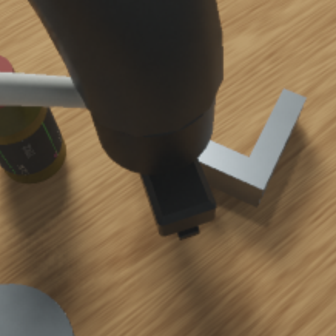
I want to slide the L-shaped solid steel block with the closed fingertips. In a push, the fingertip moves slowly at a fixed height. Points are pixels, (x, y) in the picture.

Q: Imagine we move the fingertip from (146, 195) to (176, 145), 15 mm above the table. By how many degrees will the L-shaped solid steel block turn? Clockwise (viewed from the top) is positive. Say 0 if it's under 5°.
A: 14
